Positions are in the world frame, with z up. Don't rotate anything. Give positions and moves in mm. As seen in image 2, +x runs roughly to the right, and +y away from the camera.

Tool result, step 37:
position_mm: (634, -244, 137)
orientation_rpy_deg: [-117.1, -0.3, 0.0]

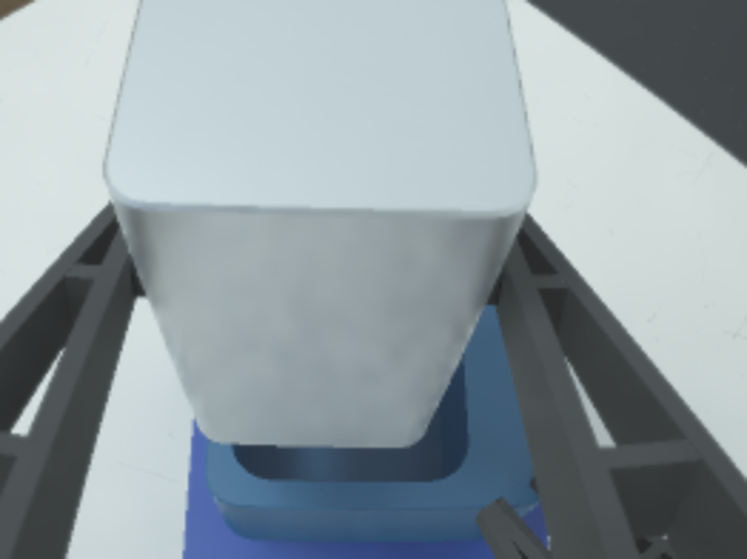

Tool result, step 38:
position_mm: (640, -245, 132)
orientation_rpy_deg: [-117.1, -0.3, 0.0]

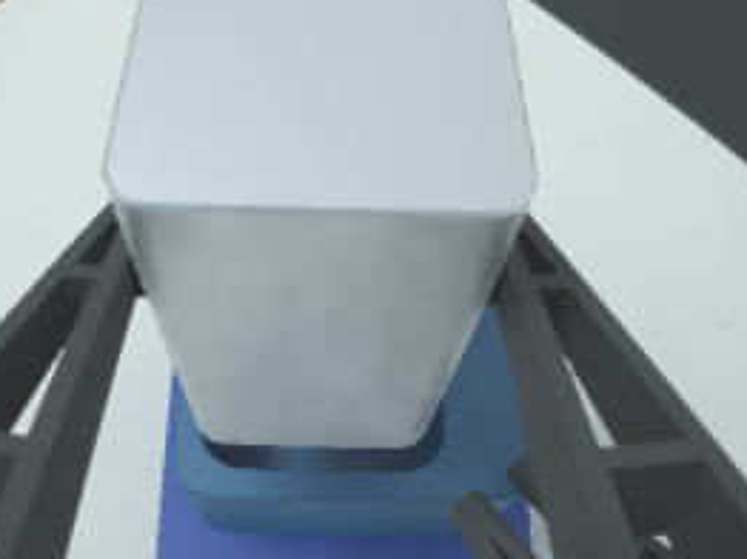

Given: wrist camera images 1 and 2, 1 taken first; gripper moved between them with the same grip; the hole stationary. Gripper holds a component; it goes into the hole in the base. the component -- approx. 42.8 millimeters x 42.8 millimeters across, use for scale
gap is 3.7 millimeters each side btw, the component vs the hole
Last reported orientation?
[-117.1, -0.3, 0.0]
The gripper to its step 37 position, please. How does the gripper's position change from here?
(-6, 1, 5)
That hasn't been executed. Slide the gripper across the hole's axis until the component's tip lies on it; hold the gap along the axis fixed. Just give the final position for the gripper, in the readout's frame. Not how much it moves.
(642, -242, 132)
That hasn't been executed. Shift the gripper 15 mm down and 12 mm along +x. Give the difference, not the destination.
(12, 0, -15)
